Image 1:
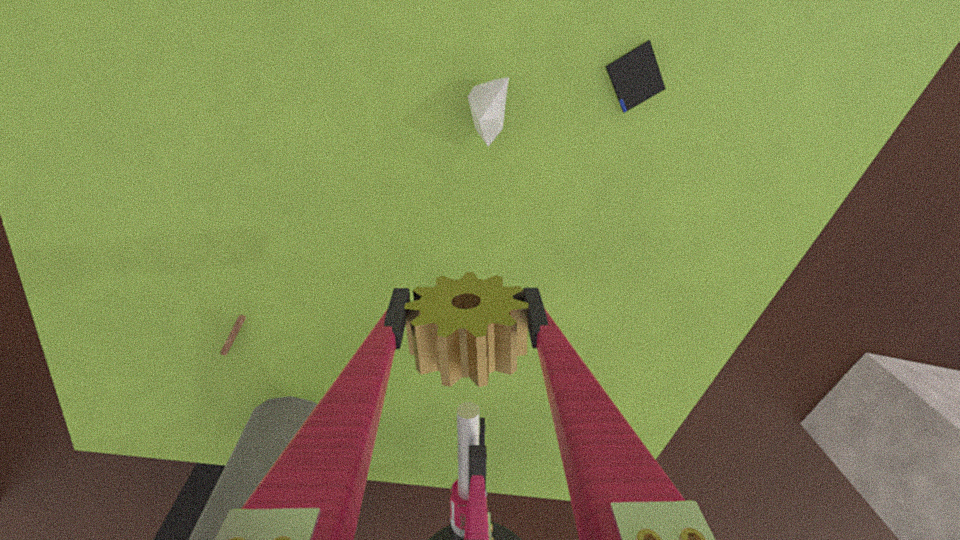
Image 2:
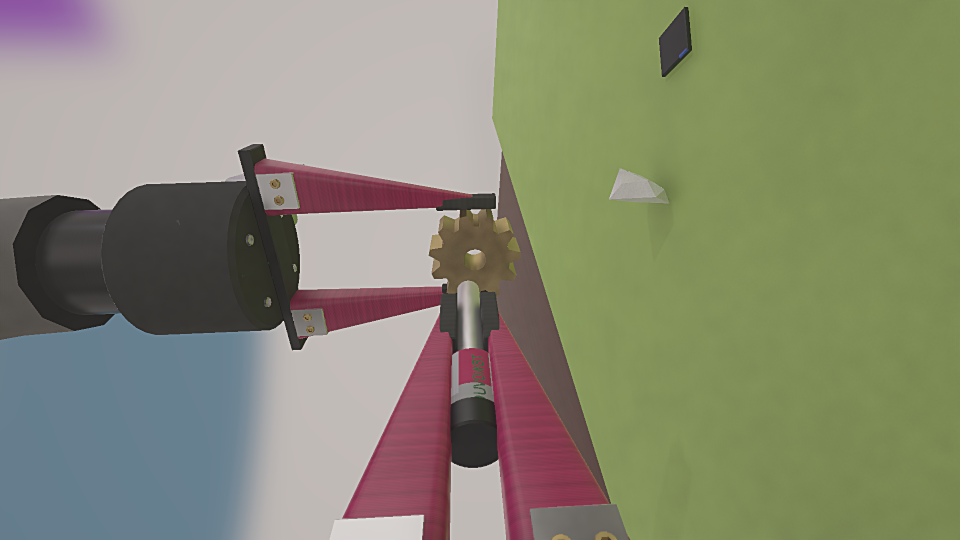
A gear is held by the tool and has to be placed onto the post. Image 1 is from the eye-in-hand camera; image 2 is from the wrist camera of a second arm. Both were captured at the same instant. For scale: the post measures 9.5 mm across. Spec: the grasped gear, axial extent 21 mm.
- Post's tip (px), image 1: (468, 410)
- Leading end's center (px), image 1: (468, 346)
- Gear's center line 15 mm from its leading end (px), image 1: (466, 315)
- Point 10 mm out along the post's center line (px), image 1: (468, 392)
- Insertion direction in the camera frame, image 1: [-0.01, 0.89, 0.46]
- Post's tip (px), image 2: (468, 290)
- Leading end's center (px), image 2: (474, 260)
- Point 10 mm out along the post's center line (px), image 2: (467, 279)
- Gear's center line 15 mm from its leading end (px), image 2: (474, 249)
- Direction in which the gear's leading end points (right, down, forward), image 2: [0.04, 0.41, -0.91]
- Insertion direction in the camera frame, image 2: [0.04, 0.45, -0.89]
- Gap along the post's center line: 30 mm
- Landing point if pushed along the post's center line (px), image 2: (477, 289)
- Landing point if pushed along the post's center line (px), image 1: (468, 403)
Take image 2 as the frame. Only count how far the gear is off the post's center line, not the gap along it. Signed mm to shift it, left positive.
4 mm
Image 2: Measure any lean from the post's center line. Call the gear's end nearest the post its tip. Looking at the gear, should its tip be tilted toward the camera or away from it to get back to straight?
away
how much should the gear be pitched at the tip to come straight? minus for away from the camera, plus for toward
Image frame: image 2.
-3°
